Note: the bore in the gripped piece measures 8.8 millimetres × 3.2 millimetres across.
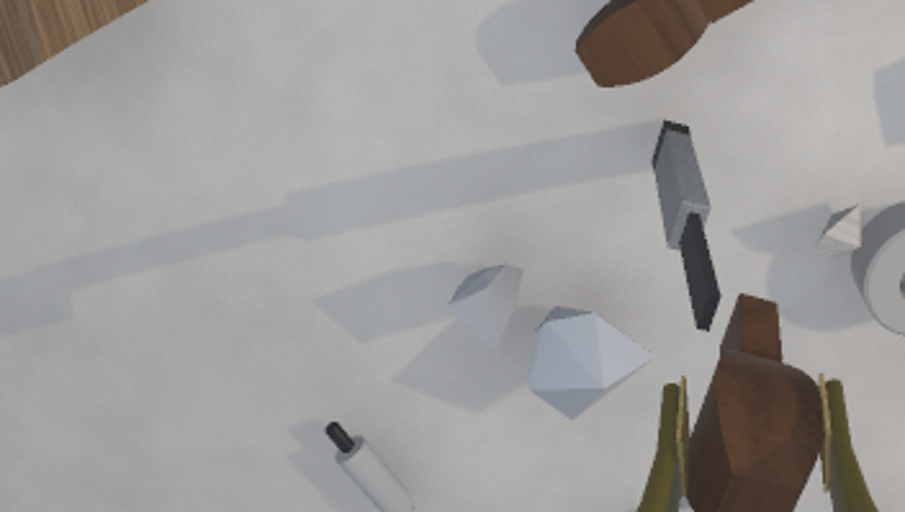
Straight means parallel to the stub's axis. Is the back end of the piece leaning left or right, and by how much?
Left, 7°
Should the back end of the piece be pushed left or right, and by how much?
Right, 7°
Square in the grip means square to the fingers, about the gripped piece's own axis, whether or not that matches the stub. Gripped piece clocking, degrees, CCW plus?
-19°
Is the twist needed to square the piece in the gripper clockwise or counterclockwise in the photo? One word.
counterclockwise
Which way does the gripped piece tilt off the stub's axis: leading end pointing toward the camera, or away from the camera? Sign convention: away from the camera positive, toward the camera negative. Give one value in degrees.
2
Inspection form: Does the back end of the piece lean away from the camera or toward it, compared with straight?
The back end leans 2° toward the camera.
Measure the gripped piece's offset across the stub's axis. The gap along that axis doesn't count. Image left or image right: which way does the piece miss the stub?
Image right
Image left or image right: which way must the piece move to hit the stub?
Image left
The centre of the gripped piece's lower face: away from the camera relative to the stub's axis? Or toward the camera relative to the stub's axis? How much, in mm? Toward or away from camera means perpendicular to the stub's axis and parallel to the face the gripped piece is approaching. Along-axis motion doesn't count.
away, 4.7 mm
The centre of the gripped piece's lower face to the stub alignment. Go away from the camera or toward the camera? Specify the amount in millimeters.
toward, 4.7 mm
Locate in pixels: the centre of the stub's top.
(708, 313)
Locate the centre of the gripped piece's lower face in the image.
(748, 325)
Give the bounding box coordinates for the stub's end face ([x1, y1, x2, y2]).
[696, 293, 721, 331]
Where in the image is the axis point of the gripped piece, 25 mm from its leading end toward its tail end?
(751, 400)
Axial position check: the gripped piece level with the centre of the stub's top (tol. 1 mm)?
yes
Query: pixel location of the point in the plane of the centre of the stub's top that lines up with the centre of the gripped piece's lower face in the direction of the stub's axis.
(747, 323)
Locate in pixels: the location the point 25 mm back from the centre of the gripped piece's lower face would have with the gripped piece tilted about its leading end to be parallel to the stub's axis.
(770, 399)
